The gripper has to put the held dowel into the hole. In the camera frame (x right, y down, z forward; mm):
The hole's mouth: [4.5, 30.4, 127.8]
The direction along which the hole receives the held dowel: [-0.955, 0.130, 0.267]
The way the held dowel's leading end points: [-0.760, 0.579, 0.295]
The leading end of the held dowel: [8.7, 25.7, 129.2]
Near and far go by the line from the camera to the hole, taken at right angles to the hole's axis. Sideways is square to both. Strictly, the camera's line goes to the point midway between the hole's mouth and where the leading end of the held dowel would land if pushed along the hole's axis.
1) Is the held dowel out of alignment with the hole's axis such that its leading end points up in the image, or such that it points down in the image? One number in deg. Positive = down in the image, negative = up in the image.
26

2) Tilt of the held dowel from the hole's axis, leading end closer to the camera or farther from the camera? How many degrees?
Farther, 11°

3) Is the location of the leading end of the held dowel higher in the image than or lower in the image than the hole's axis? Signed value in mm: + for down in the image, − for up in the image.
-4.6

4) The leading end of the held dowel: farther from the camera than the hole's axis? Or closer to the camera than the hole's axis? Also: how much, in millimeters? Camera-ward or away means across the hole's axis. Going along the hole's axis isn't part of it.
Farther, 1.6 mm
